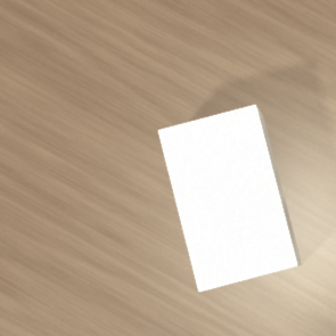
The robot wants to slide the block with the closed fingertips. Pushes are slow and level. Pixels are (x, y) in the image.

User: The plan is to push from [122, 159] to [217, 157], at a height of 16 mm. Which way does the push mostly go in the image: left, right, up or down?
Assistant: right

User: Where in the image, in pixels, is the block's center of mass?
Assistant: [232, 199]

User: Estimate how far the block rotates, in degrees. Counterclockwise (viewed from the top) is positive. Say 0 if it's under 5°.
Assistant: -24
